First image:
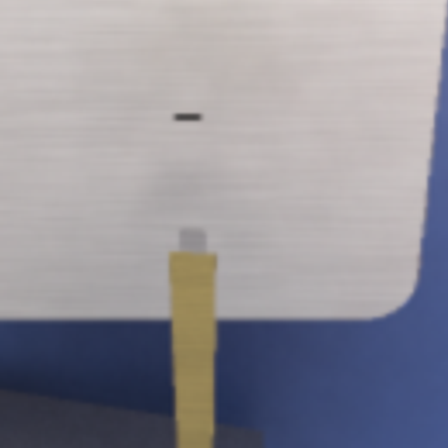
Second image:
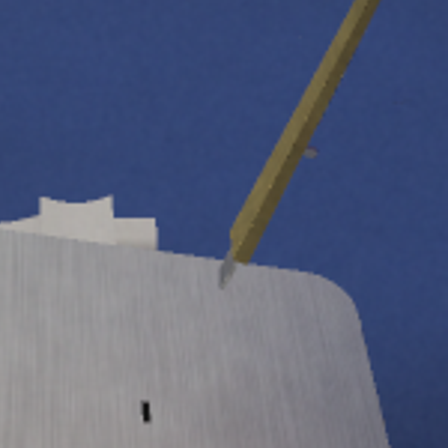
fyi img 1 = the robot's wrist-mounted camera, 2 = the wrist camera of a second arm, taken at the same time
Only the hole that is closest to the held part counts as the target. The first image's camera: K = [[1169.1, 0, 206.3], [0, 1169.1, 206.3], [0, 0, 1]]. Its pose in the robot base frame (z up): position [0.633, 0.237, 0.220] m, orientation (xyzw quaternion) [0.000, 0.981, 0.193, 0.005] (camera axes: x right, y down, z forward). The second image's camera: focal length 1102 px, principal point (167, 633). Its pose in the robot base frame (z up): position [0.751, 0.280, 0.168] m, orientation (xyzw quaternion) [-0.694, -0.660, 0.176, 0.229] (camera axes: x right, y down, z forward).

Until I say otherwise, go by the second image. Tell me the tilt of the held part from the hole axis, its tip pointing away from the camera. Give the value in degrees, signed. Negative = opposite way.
-4

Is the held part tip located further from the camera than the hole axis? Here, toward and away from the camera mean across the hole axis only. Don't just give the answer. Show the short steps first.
The second image: tip at (221, 280), hole at (146, 411)
The first image: tip at (192, 231), hole at (188, 117)
Let g be the gap along the axis, d the offset away from the second image's camera, and s the offset to the right in the second image
s ≈ 4.7 mm
In the second image it looks 18.5 mm out along the axis: 0.72 g + 0.69 d - 0.01 s = 18.5
In the first image it looks 1.3 mm across the axis (right is positive): 0.98 d - 0.22 s = 1.3
Solving: g = 23.5 mm, d = 2.4 mm
=> yes

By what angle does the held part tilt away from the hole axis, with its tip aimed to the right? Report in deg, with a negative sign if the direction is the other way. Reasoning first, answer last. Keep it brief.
Tip at (221, 280)
30 mm back along its center line: (336, 61)
If it were straight, that would be at (293, 53)
The difference has a component of 43.8 px to the right
At about 9.35 px/mm, that's 43.8 / 9.35 = 4.7 mm
Its back end leans asin(4.7 / 30) = 9° that way, so its tip points to the left
=> -9
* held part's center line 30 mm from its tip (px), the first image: (194, 406)
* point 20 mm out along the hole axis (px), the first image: (185, 185)
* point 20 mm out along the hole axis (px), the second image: (177, 301)
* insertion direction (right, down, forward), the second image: [-0.22, 0.55, 0.81]
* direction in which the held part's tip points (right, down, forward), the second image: [-0.38, 0.55, 0.75]
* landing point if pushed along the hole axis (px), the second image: (180, 410)
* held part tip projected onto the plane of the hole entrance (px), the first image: (195, 148)

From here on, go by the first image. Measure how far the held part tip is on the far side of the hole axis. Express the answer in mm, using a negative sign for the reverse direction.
+5.1

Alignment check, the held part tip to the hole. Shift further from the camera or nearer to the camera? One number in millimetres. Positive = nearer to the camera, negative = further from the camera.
+5.1

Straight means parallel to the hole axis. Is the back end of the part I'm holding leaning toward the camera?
No.
